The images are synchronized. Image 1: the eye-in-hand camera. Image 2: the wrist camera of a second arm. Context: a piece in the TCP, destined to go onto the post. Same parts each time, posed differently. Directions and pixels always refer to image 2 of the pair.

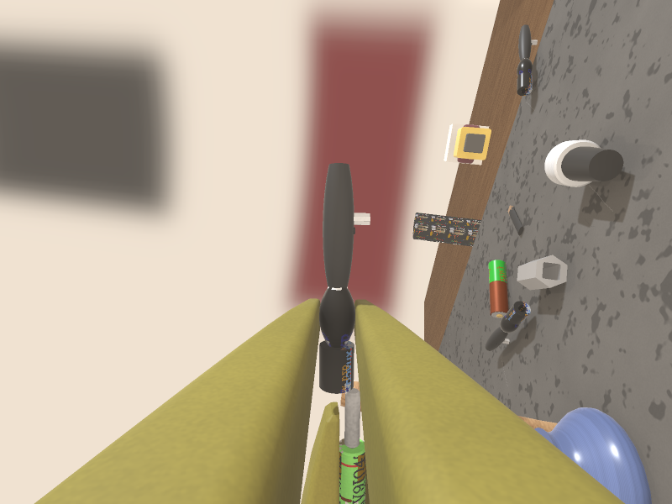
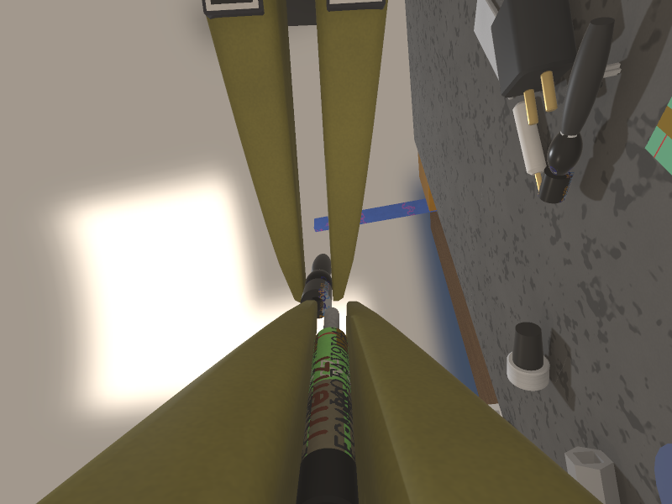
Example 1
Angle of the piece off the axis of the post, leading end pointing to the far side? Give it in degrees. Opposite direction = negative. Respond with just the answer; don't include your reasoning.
-3
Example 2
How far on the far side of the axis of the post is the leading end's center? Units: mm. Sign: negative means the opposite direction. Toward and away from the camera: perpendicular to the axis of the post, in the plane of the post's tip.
-1.6

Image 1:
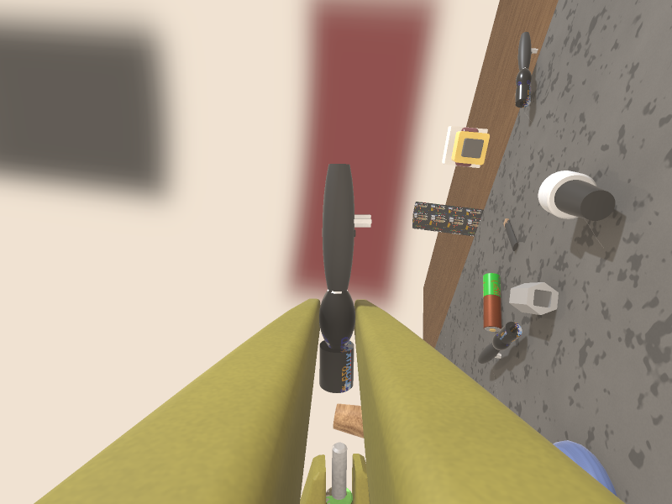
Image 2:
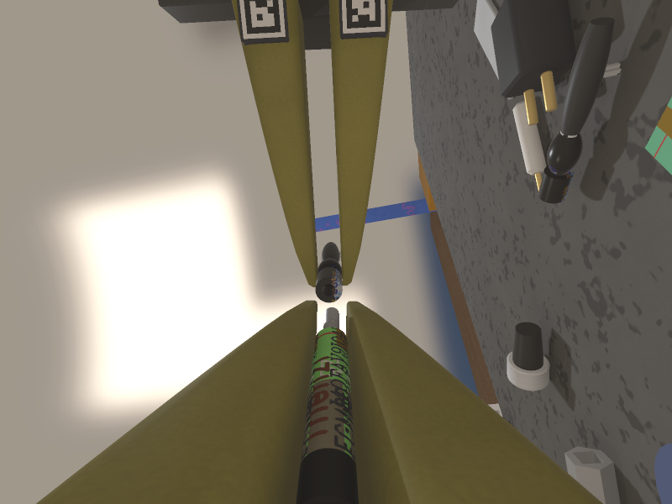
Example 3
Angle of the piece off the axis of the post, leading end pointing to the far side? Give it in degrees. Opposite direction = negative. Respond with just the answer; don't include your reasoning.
0
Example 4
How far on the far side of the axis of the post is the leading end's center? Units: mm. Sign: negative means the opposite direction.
0.5

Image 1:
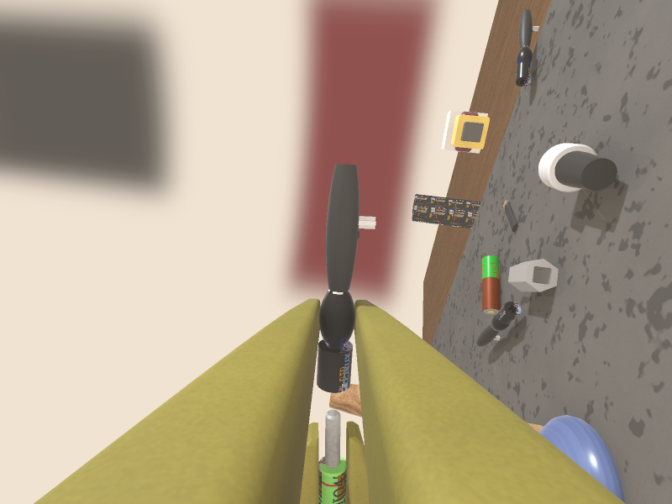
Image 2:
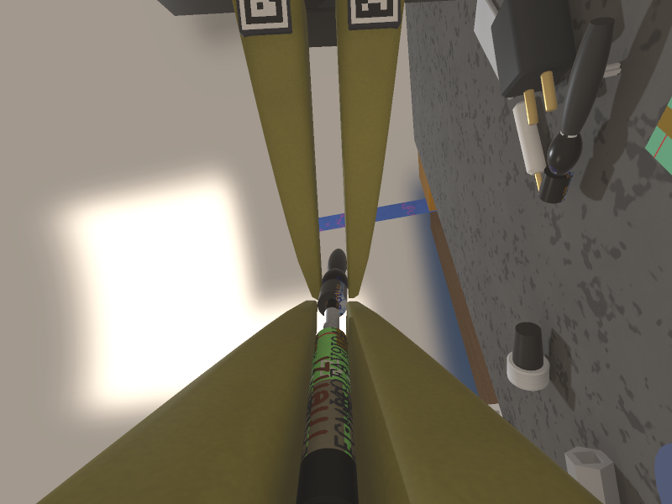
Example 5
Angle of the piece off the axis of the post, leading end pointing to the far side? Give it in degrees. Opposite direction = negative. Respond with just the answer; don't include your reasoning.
0
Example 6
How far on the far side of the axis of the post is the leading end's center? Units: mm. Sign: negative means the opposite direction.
1.5

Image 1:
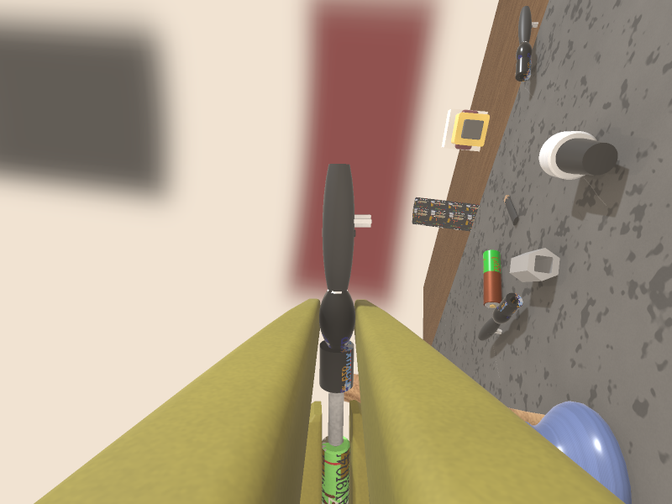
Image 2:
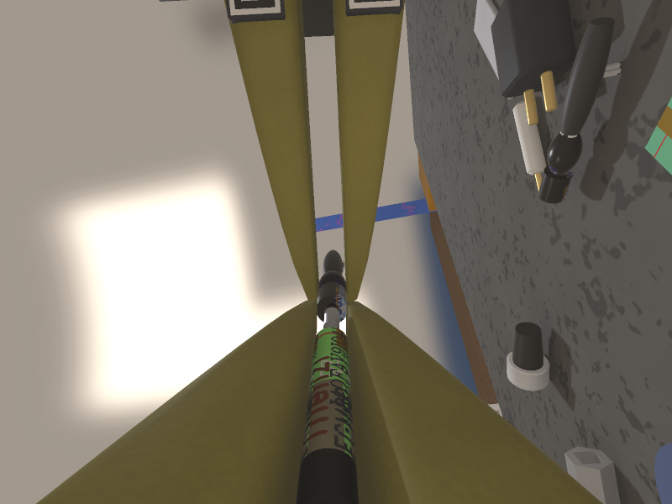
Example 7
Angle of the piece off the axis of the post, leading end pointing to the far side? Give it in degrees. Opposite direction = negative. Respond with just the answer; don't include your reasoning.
0
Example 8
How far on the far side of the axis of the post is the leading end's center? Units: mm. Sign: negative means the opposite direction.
0.0

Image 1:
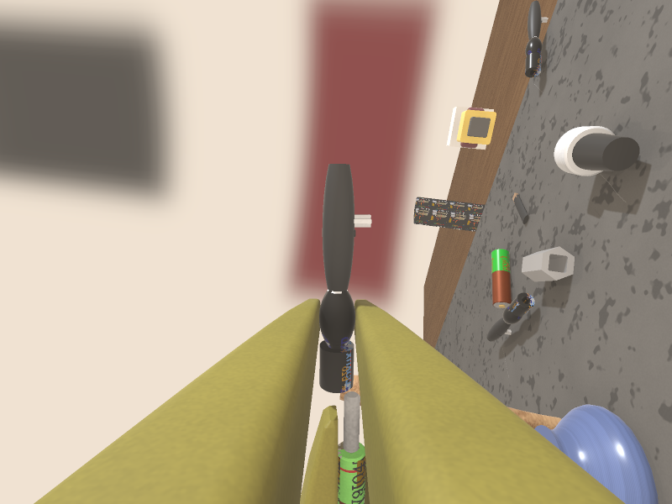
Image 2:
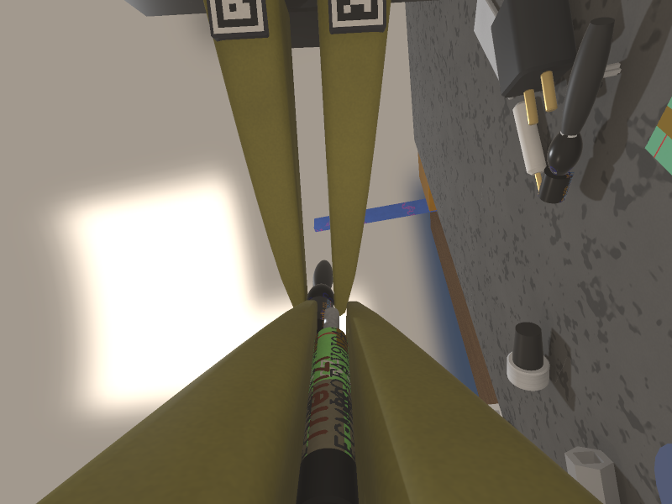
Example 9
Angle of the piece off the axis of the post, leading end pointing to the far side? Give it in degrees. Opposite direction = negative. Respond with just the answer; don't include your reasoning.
0
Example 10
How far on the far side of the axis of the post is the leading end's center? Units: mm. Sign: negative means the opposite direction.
5.7
